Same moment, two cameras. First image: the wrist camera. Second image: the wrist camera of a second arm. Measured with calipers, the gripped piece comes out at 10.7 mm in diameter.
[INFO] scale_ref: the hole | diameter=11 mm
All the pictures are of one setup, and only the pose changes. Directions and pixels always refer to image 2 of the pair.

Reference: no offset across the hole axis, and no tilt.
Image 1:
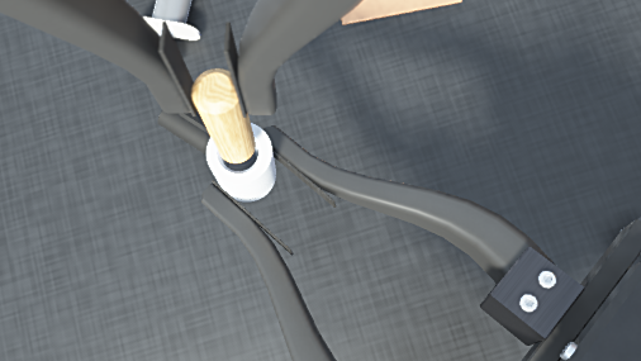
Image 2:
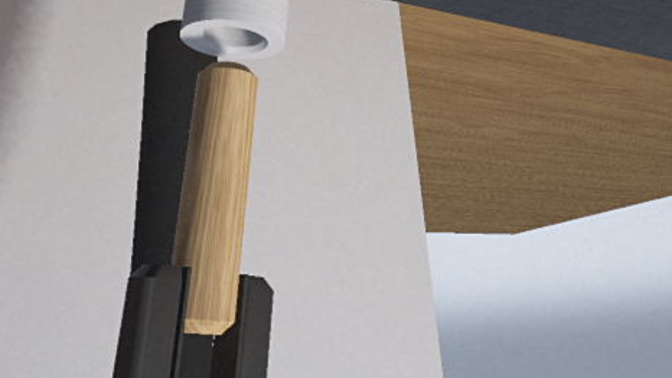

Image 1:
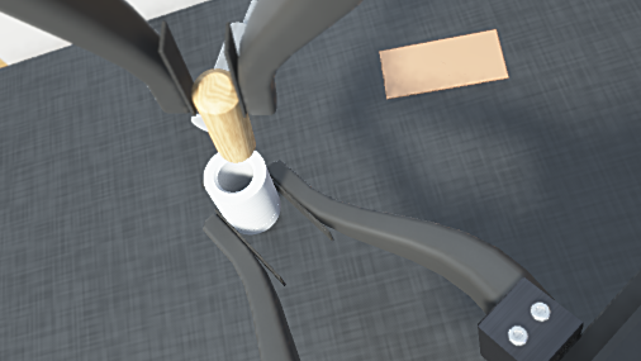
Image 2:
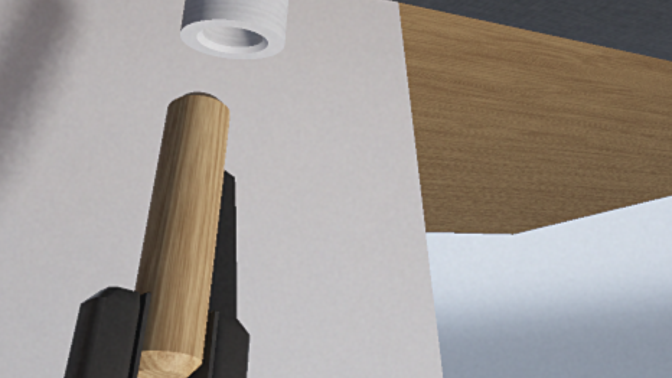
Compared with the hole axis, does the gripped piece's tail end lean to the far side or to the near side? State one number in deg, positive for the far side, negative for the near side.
-14.6
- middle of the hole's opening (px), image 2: [232, 40]
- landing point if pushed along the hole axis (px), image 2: [209, 38]

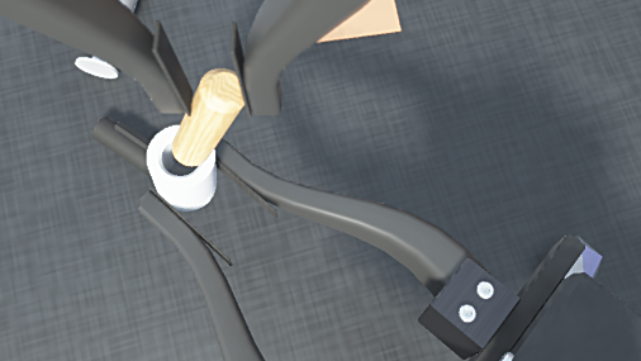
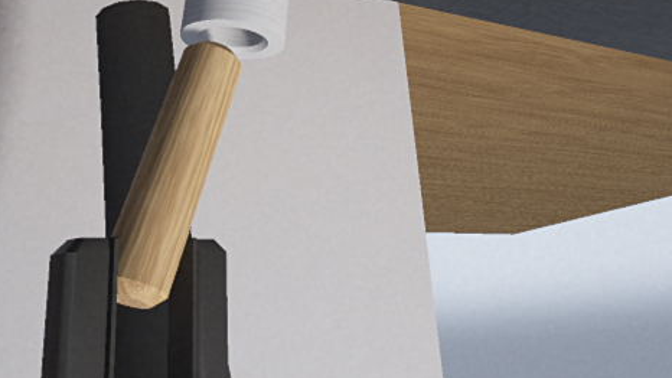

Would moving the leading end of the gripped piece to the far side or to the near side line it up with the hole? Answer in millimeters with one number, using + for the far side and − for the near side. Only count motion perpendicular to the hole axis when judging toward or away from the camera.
1

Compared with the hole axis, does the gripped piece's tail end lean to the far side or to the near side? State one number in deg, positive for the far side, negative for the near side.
-8.9
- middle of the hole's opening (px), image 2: [232, 40]
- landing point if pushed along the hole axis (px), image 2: [217, 37]

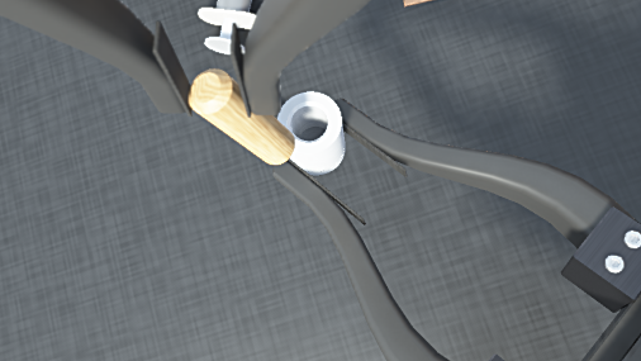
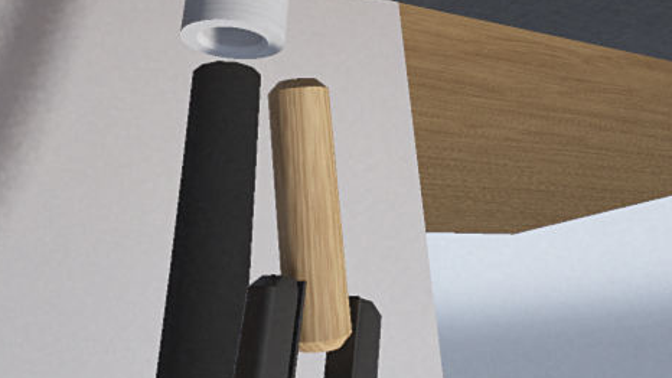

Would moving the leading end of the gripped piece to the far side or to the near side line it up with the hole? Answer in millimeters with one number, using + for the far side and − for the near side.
3

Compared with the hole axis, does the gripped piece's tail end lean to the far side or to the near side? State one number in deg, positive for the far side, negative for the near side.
9.6
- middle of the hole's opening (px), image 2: [232, 40]
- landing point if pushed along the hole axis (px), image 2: [300, 41]

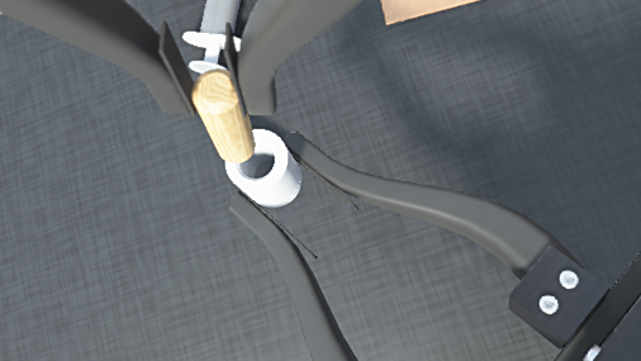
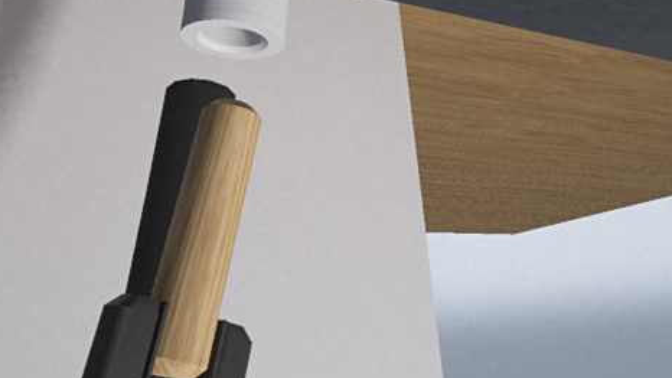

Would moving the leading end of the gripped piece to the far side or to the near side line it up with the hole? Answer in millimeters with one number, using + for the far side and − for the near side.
-2

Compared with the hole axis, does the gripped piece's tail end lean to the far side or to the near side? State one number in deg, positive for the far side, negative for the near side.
-5.7
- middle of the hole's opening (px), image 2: [232, 40]
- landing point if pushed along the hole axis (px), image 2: [241, 46]

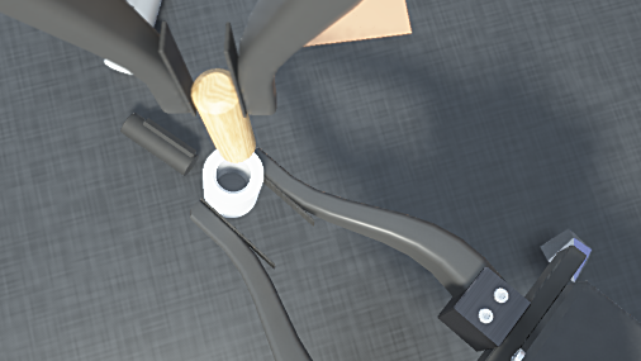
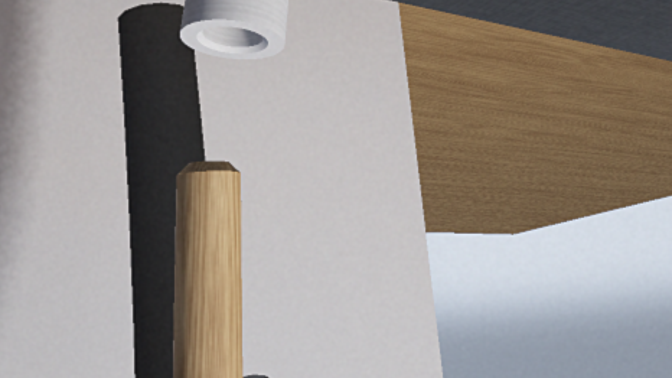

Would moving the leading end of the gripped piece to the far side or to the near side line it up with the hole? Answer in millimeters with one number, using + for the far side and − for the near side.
-2

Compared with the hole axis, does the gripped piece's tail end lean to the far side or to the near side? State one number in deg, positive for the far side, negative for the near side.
5.4
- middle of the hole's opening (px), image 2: [232, 40]
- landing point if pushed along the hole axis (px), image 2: [223, 43]
